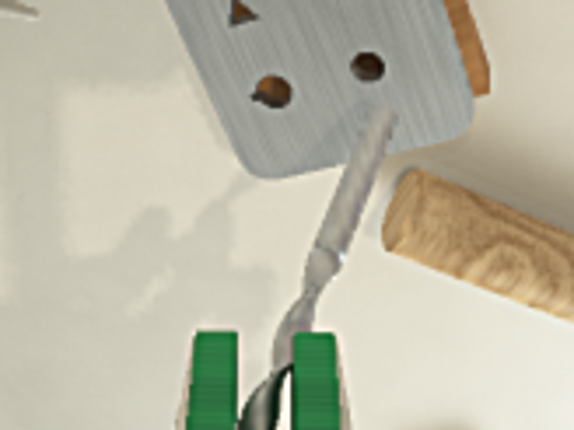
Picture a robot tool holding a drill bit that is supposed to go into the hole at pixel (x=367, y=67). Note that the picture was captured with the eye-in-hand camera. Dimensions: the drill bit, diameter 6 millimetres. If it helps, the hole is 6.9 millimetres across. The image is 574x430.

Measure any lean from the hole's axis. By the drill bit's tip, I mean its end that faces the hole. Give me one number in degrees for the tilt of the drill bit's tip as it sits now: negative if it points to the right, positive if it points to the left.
-7°
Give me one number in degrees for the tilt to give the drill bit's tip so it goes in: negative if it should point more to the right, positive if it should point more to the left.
+7°
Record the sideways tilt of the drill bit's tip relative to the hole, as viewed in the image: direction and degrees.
Right, 7°
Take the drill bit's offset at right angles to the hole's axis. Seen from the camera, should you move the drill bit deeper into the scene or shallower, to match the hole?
Shallower
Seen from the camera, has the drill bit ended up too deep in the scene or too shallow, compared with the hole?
Too deep
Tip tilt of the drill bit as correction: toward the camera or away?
As correction, the tip should be tilted 21° away from the camera.
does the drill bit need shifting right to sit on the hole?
no
